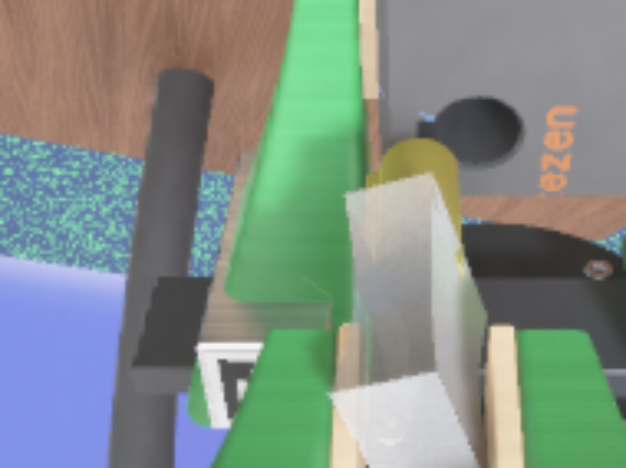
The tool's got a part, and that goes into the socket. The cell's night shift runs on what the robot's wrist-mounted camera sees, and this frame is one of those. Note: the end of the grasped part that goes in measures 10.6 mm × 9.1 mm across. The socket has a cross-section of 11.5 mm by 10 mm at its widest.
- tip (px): (418,168)
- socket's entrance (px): (476,134)
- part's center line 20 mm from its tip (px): (419,286)
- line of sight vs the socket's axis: 40°
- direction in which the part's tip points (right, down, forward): [0.03, -0.65, 0.76]
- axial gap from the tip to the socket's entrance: 2.4 mm
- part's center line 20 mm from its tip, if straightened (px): (418,298)
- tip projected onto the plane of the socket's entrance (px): (418,154)
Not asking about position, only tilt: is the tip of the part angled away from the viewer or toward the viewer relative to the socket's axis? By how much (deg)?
5° away
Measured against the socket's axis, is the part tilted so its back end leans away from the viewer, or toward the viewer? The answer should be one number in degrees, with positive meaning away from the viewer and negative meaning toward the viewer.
-5
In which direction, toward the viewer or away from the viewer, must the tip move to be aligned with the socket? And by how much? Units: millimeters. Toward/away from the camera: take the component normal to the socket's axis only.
2.8 mm toward
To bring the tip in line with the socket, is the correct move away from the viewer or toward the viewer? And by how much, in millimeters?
2.8 mm toward
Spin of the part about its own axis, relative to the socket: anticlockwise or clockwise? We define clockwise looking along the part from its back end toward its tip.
anticlockwise
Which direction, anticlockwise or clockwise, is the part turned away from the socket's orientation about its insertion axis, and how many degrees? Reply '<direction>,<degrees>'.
anticlockwise,18
